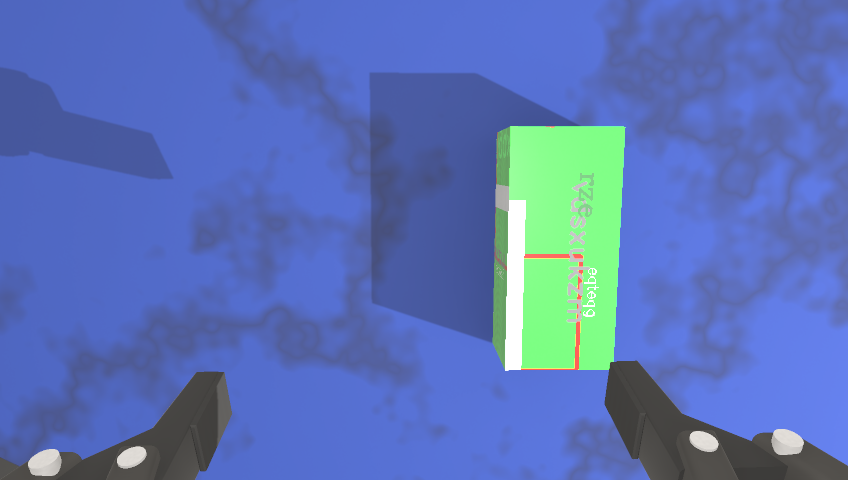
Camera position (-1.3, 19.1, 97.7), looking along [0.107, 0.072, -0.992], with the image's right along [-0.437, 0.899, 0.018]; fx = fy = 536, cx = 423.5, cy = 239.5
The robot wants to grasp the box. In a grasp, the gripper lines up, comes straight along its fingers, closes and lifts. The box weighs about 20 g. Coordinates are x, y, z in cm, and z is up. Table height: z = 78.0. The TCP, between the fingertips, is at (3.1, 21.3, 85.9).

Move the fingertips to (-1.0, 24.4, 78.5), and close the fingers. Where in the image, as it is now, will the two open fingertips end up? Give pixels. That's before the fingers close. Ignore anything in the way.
(422, 246) and (661, 240)

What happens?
It's held firmly, and lifts cleanly.

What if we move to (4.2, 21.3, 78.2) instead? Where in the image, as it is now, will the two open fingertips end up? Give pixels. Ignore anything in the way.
(286, 335) and (519, 329)

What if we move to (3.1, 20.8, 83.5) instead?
(241, 348) and (558, 340)

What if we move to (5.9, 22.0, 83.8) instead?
(235, 459) and (552, 450)
